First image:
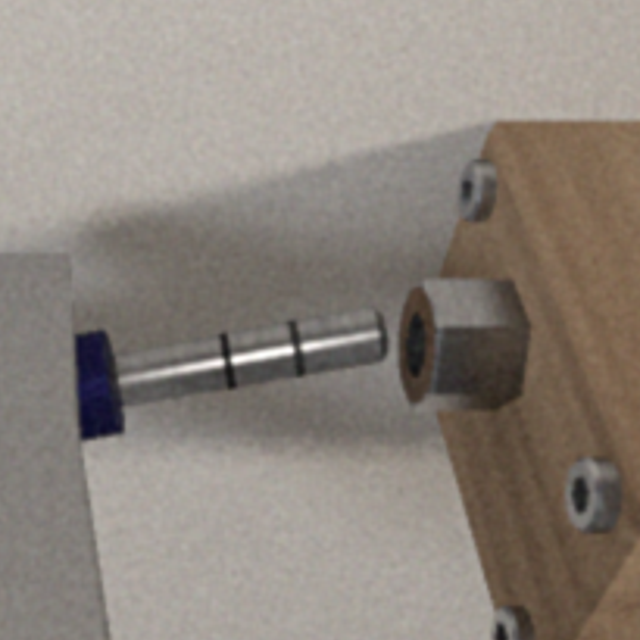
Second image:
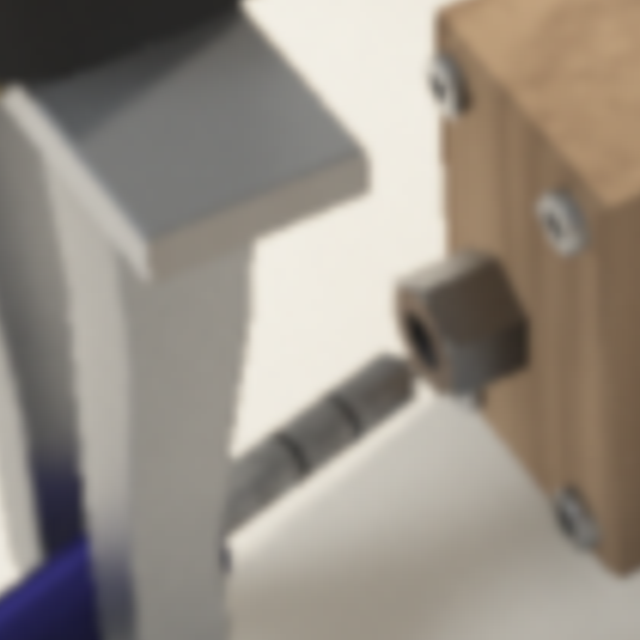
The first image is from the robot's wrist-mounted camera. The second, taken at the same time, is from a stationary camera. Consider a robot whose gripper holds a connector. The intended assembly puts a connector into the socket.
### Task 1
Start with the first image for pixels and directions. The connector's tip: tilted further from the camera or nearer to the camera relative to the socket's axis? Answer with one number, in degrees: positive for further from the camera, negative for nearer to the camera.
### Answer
-11
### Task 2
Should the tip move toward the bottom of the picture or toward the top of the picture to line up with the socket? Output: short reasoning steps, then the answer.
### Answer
Tip at (385, 332), socket at (416, 345)
Gap along the axis ≈ 2.6 mm
Pushed straight in, it lands at (409, 332)
Its miss has a component of 12.7 px toward the top of the picture
Scale that way ≈ 9.32 px/mm
Offset = 12.7 / 9.32 = 1.4 mm
So: Down
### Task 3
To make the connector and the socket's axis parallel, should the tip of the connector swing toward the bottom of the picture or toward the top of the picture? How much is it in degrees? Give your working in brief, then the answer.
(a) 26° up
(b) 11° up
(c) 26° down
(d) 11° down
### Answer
Tip at (385, 332)
30 mm back along its center line: (113, 381)
If it were straight, that would be at (108, 332)
The difference has a component of 50.3 px toward the bottom of the picture
At about 9.01 px/mm, that's 50.3 / 9.01 = 5.6 mm
Its rear end leans asin(5.6 / 30) = 11° that way, so its tip points toward the top of the picture
So: d
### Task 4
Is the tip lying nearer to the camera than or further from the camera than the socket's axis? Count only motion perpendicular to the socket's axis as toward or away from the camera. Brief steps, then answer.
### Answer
The first image: tip at (385, 332), socket at (416, 345)
The second image: tip at (403, 372), socket at (421, 340)
Let g be the gap along the axis, d the offset away from the first image's camera, and s the offset downward in the first image
s ≈ -1.4 mm
In the first image it looks 3.2 mm out along the axis: 0.95 g + 0.3 d = 3.2
In the second image it looks 2.3 mm across the axis (down is positive): 1.0 d + 0.06 s = 2.3
Solving: g = 2.6 mm, d = 2.4 mm
So: Further
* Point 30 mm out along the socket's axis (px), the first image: (134, 344)
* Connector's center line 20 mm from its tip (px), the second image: (262, 474)
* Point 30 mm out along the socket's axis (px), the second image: (163, 451)
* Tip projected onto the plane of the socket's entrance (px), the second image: (426, 362)
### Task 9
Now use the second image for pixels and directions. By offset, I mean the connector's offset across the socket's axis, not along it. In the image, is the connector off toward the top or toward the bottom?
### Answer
Bottom
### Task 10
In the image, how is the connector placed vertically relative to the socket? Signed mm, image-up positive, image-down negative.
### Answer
-2.3 mm
